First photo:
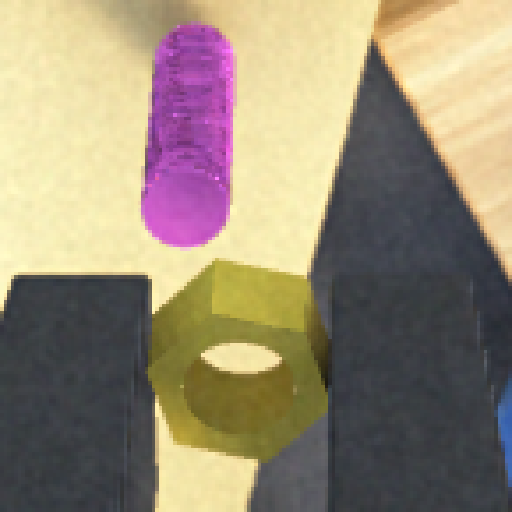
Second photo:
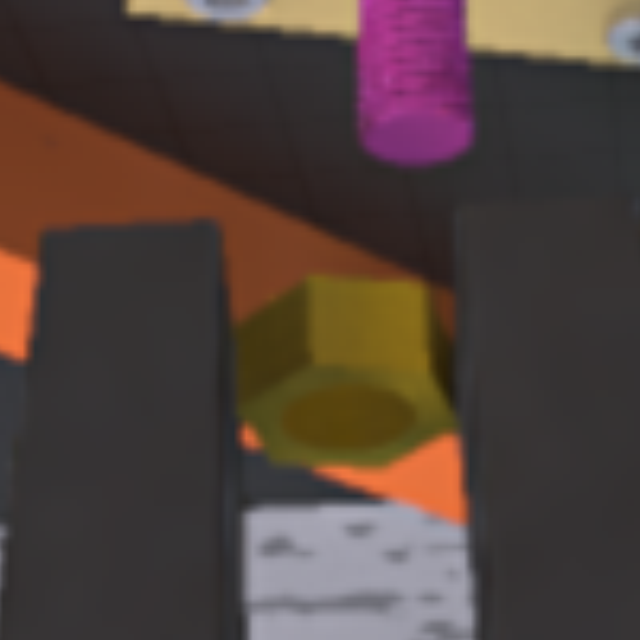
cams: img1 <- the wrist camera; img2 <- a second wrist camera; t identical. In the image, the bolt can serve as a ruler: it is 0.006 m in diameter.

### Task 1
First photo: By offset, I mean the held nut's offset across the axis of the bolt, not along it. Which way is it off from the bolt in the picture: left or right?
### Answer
Right
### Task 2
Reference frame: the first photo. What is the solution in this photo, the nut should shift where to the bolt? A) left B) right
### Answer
A
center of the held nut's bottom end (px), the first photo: (243, 328)
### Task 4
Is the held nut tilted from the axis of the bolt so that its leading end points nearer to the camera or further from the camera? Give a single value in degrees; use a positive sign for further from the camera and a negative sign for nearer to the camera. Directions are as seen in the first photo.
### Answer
-7.5
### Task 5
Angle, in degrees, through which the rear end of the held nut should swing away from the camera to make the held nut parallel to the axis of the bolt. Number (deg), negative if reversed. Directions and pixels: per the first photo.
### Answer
-7.5
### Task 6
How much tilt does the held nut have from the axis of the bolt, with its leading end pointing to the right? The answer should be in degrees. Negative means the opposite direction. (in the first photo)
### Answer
1.9
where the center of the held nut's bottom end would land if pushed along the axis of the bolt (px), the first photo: (245, 228)
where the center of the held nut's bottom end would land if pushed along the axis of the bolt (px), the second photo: (341, 126)
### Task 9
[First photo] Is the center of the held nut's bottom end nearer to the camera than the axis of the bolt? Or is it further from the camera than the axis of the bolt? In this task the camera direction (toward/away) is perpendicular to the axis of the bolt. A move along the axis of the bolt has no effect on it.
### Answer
further
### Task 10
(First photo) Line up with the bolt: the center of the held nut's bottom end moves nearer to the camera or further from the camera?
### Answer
nearer
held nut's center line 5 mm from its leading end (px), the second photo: (348, 417)
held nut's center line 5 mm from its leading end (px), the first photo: (239, 387)
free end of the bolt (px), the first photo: (185, 209)
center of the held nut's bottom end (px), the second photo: (343, 328)
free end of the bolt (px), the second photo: (416, 138)
